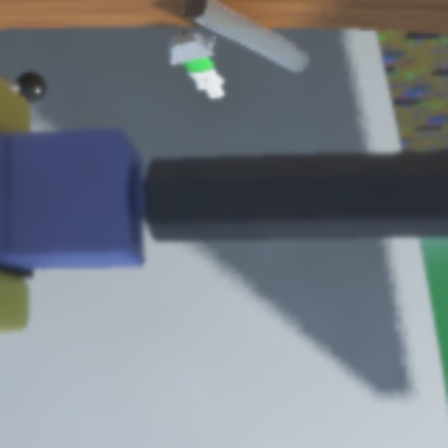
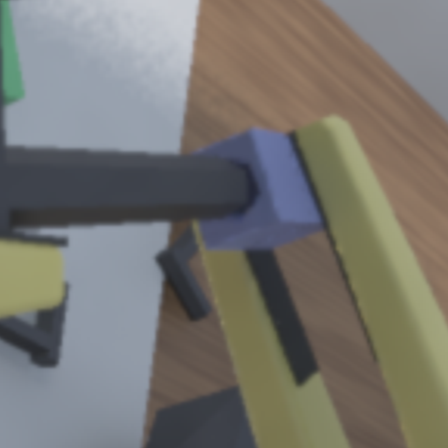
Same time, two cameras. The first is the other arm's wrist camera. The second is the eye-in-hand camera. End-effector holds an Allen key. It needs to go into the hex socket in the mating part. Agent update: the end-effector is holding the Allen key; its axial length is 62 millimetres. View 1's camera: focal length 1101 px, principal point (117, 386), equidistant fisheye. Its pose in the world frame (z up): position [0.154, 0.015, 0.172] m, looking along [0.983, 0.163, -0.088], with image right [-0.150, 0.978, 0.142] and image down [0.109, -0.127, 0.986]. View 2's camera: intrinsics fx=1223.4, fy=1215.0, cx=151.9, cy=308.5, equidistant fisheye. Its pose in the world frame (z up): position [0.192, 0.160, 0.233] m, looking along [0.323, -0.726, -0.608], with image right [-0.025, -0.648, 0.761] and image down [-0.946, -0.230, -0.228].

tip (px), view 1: (149, 201)
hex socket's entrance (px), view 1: (135, 201)
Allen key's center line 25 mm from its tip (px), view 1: (398, 195)
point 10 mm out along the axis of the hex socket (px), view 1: (233, 198)
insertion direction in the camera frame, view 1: [-0.98, 0.00, 0.17]
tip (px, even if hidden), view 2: (223, 187)
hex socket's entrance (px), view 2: (227, 189)
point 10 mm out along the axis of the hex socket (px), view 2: (194, 186)
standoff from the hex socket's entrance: 1 mm
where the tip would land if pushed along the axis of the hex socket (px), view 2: (227, 188)
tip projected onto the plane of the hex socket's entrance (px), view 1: (135, 201)
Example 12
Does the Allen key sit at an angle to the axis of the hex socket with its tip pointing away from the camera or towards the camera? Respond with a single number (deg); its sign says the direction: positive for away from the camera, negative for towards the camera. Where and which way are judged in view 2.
1
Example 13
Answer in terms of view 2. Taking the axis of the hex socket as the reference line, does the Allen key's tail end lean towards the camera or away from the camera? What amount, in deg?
towards, 1°
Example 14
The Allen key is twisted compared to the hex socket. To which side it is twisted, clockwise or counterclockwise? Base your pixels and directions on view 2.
Clockwise
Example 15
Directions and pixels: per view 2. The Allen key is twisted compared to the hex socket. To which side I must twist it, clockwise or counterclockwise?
Counterclockwise
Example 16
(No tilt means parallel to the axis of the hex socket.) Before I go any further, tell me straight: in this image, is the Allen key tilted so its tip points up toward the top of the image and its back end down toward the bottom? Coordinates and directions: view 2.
Yes
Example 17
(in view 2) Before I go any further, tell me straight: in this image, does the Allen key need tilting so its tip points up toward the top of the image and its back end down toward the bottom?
No
